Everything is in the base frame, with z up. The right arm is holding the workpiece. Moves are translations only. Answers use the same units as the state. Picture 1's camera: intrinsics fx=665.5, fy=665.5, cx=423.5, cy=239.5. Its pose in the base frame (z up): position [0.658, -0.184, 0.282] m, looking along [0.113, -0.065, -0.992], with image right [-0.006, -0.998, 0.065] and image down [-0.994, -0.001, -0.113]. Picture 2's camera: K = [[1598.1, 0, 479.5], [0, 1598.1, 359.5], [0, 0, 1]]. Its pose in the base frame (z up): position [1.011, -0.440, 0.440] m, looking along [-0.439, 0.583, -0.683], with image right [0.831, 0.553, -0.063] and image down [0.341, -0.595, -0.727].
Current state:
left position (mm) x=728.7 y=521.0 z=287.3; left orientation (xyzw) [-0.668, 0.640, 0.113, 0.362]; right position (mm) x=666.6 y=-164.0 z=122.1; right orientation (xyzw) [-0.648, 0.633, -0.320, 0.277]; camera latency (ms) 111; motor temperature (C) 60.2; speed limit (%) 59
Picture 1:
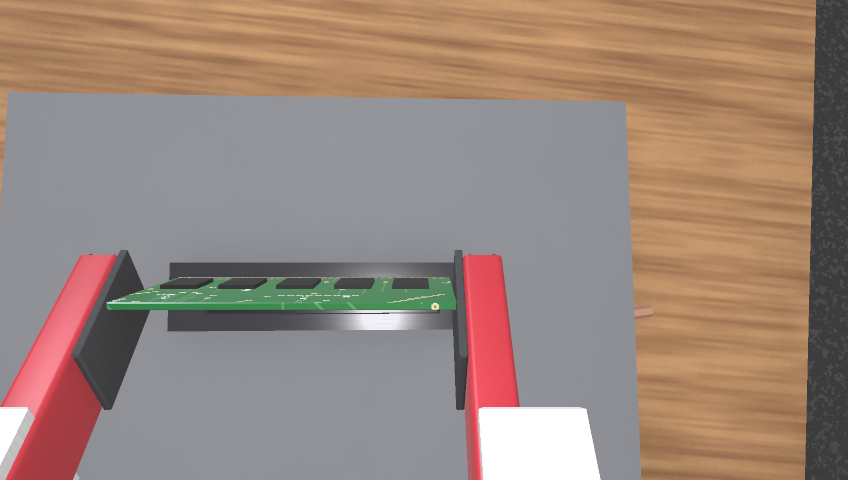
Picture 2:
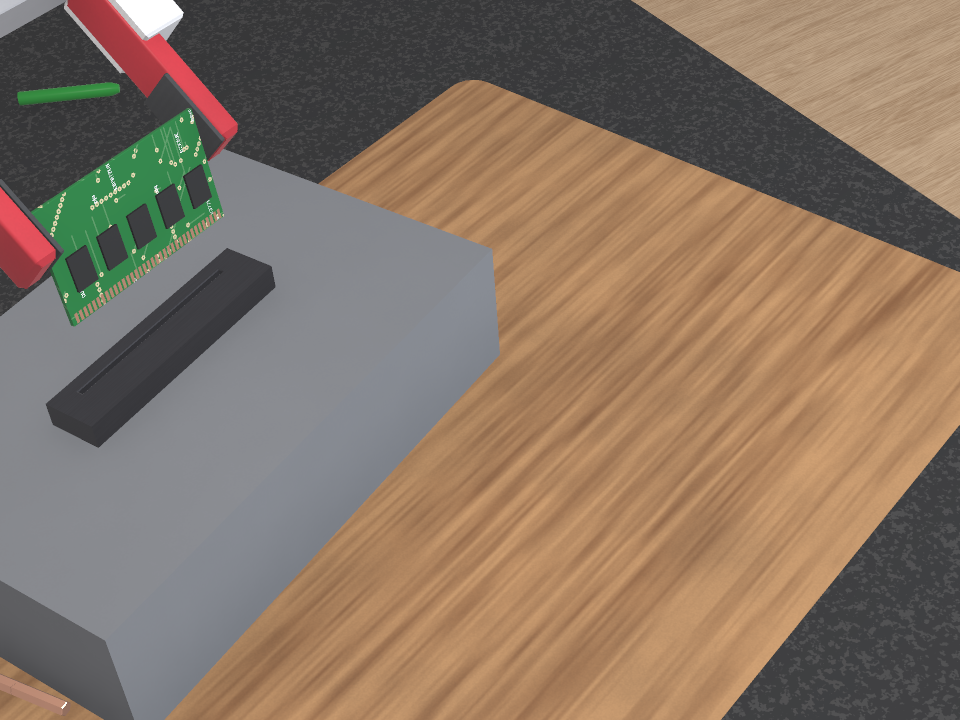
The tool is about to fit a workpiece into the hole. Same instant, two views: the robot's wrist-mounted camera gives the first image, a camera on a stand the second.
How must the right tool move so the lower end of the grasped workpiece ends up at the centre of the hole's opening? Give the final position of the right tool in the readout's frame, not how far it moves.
x=658.7 y=-163.7 z=90.6
